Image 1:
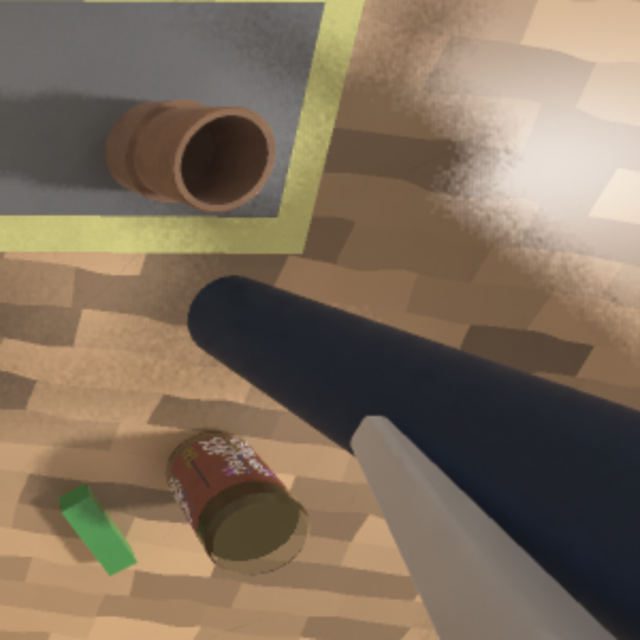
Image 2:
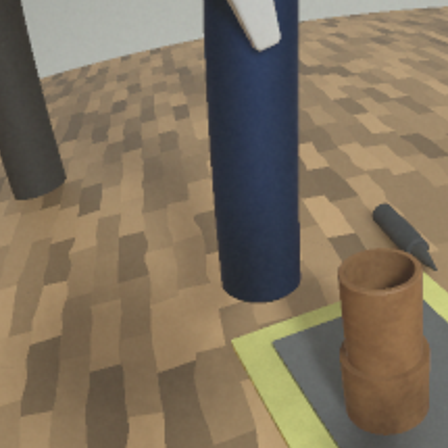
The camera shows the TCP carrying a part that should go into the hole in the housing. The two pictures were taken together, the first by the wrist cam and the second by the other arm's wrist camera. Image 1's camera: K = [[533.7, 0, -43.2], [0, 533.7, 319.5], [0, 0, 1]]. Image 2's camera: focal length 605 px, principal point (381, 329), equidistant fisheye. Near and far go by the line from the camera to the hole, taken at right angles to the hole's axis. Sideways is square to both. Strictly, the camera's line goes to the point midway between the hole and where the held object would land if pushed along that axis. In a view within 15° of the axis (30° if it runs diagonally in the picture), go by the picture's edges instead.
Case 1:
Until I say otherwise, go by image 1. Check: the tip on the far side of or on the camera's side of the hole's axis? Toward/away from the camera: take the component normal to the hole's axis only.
Far side
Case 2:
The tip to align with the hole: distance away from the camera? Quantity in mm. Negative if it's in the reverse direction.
-15.2
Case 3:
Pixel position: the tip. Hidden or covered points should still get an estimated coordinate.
(226, 315)
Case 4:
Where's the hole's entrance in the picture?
(224, 161)
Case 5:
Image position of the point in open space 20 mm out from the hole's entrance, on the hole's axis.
(274, 170)
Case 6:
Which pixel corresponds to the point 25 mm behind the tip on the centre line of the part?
(294, 349)
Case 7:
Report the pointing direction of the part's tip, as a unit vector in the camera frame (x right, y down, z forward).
[0.00, -0.25, 0.97]
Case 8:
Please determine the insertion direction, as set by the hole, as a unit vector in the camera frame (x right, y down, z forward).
[0.01, -0.36, 0.93]
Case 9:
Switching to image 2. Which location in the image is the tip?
(261, 284)
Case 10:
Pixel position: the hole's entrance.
(379, 269)
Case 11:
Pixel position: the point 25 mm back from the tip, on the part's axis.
(255, 184)
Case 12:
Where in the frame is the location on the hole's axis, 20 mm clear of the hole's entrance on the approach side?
(375, 200)
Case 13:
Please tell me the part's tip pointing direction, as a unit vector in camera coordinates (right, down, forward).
[-0.05, 0.81, 0.58]
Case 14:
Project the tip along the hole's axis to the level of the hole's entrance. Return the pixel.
(267, 314)
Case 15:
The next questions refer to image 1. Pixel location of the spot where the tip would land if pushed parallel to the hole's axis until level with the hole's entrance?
(209, 302)
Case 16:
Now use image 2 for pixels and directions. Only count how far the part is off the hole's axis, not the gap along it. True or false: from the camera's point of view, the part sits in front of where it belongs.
True
